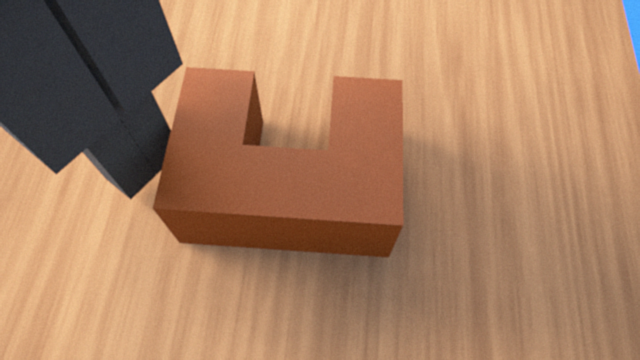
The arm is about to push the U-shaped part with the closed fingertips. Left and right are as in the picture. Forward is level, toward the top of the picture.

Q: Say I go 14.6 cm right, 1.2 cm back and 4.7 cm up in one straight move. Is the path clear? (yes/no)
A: no
